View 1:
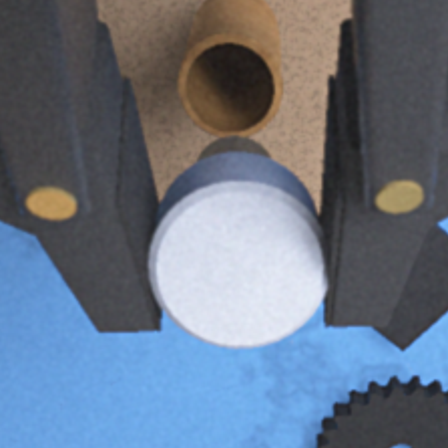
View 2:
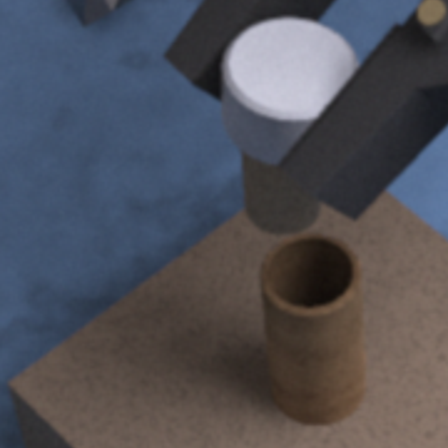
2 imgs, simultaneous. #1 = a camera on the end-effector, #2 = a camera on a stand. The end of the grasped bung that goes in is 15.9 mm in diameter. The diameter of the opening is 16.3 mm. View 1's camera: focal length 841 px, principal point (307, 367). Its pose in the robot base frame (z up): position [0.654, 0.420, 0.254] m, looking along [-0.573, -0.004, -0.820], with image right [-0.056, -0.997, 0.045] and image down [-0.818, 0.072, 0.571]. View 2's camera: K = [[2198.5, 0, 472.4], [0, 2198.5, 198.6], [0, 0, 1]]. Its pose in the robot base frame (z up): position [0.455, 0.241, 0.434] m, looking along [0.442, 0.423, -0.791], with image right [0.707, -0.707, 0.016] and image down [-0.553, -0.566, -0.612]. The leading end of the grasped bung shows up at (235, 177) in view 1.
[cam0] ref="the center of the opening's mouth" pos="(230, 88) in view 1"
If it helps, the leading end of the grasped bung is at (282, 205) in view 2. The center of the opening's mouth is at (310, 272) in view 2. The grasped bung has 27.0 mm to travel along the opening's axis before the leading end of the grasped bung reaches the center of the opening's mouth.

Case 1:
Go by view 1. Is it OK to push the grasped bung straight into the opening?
Not yet. Swing the grasped bung's rear end 2.1 degrees left and 4.8 degrees farther from the camera, pivoting on its tip. Move the grasped bung 2.0 mm left and 5.7 mm closer to the camera. Then push it straight in.
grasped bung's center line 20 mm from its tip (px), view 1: (237, 221)
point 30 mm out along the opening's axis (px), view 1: (224, 148)
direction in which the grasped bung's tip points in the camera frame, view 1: [-0.09, -0.50, 0.86]
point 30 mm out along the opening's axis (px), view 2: (303, 173)
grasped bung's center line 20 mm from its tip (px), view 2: (287, 132)
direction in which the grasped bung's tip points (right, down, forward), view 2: [-0.11, 0.62, 0.78]
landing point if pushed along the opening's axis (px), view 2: (290, 293)
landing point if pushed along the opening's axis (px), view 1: (238, 121)

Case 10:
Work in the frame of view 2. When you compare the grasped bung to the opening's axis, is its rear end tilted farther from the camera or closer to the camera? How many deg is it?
0.4 degrees farther

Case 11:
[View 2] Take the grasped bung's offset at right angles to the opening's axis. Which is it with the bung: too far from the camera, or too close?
Too close to the camera, 4.5 mm.
